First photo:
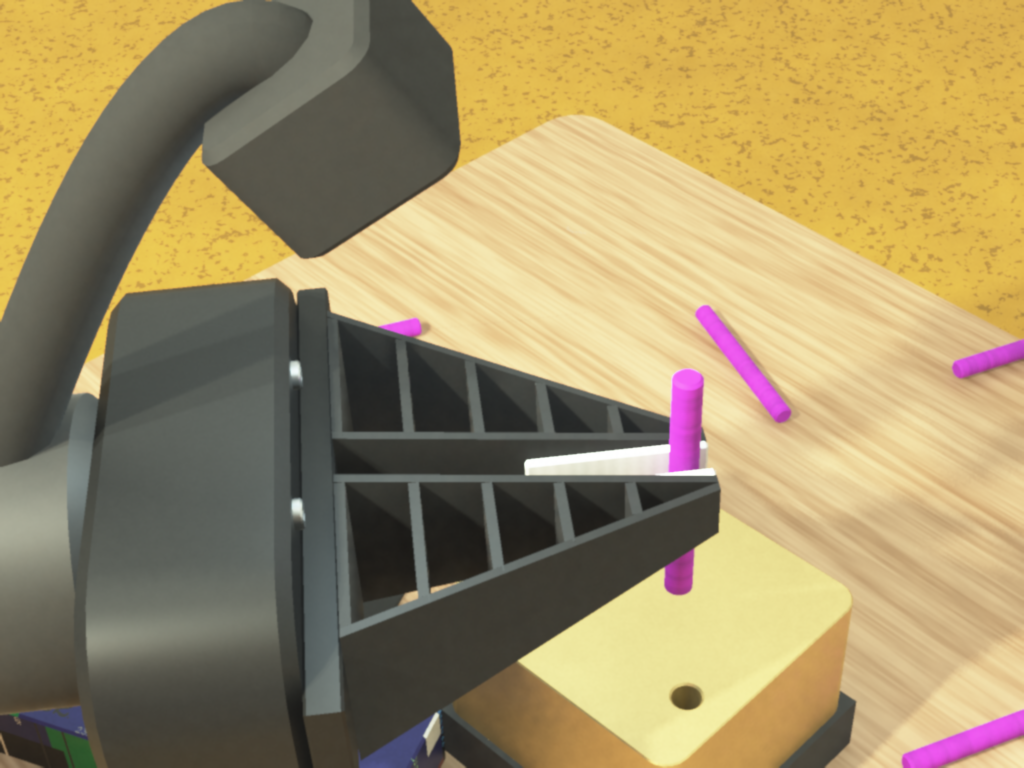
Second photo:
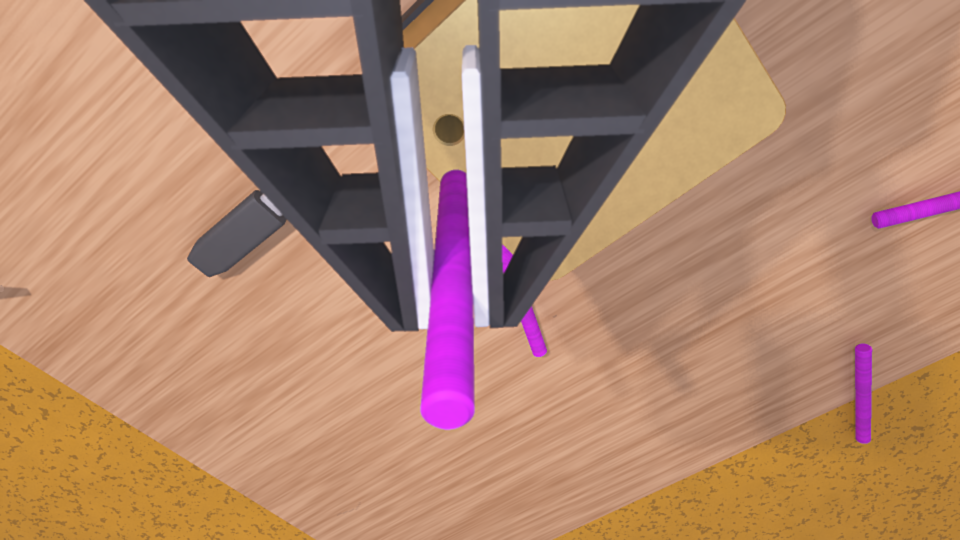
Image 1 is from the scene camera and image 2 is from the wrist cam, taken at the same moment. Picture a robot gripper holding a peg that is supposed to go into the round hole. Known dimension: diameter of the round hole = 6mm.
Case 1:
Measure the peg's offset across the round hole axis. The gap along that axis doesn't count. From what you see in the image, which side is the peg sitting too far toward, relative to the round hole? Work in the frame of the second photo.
The right

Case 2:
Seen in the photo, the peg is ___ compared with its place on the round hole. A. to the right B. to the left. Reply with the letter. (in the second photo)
A

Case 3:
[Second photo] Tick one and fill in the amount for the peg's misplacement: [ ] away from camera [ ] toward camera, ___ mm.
Toward camera, 2.5 mm

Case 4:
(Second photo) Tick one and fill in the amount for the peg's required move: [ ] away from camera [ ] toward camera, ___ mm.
Away from camera, 2.5 mm
